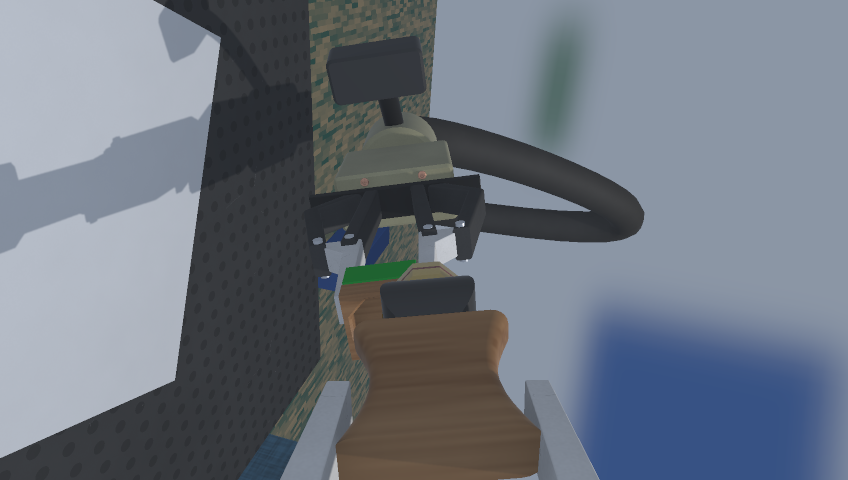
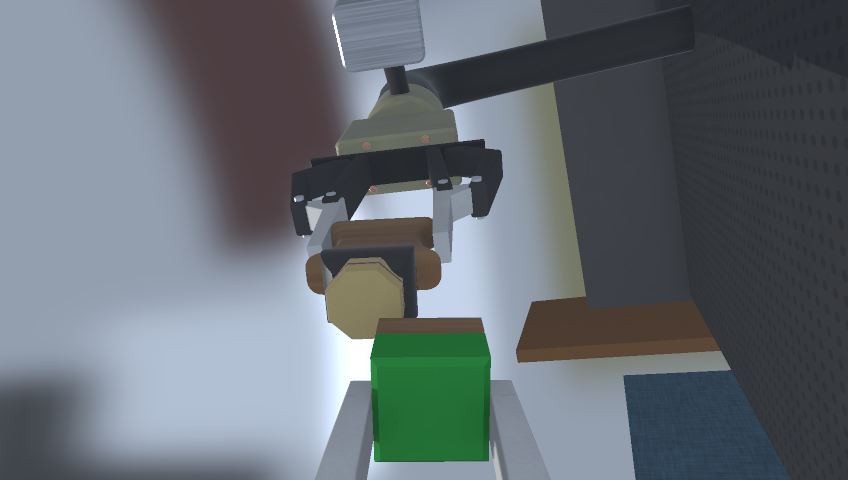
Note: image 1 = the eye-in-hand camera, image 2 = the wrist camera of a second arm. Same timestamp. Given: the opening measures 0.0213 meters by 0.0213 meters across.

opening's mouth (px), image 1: [382, 325]
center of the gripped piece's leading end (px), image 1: [428, 289]
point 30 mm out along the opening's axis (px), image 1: [377, 378]
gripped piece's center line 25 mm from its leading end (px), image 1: [430, 329]
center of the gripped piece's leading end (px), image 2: [364, 305]
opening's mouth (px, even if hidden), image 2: [430, 364]
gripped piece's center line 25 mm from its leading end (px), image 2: [372, 275]
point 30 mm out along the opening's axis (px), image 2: [430, 320]
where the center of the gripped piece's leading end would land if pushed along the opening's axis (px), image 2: [361, 312]
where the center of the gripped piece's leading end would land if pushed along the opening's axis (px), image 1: [427, 282]
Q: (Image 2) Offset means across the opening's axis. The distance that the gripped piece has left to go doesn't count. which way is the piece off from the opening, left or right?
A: left
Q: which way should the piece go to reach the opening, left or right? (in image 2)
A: right
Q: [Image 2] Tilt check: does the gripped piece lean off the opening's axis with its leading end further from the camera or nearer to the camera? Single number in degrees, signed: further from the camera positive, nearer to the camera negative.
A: 1
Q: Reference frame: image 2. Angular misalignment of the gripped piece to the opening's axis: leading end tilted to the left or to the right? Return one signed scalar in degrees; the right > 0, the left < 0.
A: 1
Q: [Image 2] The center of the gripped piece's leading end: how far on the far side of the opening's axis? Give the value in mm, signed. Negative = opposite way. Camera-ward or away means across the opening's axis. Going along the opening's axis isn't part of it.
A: -12
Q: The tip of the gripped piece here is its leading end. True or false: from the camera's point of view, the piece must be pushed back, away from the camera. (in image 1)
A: True
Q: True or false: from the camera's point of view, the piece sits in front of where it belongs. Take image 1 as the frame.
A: True
